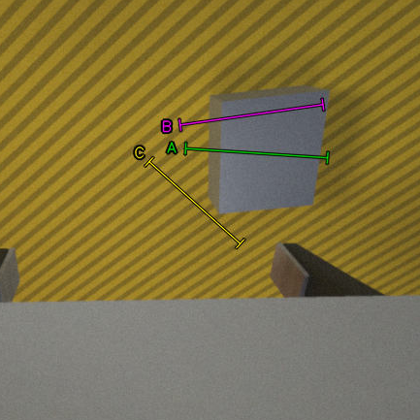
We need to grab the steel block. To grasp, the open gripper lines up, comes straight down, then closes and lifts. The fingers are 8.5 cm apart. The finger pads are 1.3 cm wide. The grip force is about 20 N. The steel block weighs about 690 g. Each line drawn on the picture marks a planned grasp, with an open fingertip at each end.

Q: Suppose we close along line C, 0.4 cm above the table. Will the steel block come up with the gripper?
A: No.
